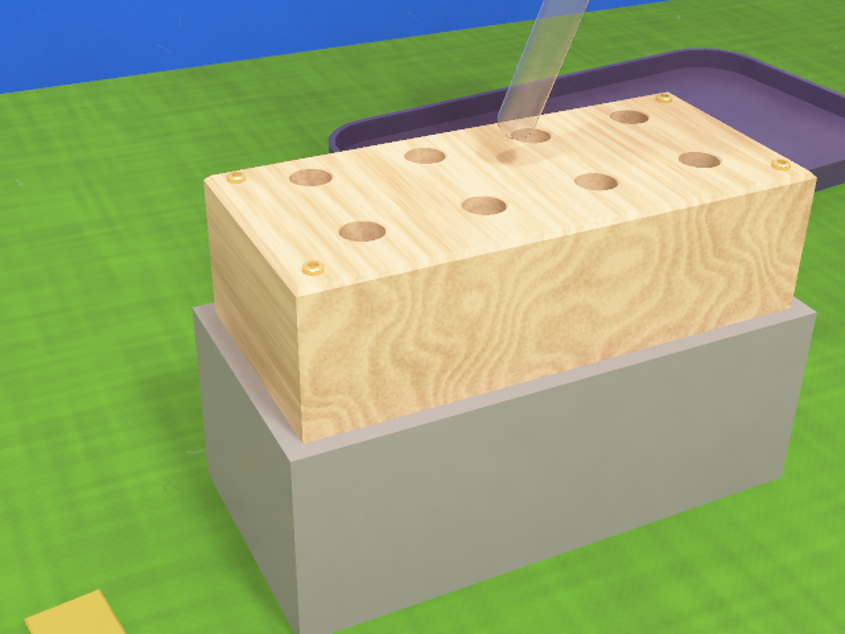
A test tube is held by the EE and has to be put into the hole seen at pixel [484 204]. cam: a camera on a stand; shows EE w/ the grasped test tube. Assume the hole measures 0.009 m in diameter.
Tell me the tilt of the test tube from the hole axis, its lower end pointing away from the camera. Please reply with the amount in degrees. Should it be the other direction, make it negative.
+7
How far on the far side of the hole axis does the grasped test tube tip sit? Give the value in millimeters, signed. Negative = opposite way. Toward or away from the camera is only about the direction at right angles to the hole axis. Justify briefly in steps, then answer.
Lower end at (510, 136), hole at (484, 204)
Gap along the axis ≈ 6.7 mm
Pushed straight in, it lands at (508, 165)
Its miss has a component of 40.0 px away from the camera
Scale that way ≈ 2.07 px/mm
Offset = 40.0 / 2.07 = 19.3 mm
So: +19.3
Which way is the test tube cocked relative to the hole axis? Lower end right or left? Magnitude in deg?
17° left
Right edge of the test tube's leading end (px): (518, 138)
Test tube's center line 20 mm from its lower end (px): (544, 53)
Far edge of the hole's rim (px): (484, 194)
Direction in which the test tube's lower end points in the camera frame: [-0.30, 0.74, 0.61]
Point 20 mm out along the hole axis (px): (488, 110)
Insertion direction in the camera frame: [-0.01, 0.85, 0.52]
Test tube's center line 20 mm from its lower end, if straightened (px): (515, 44)
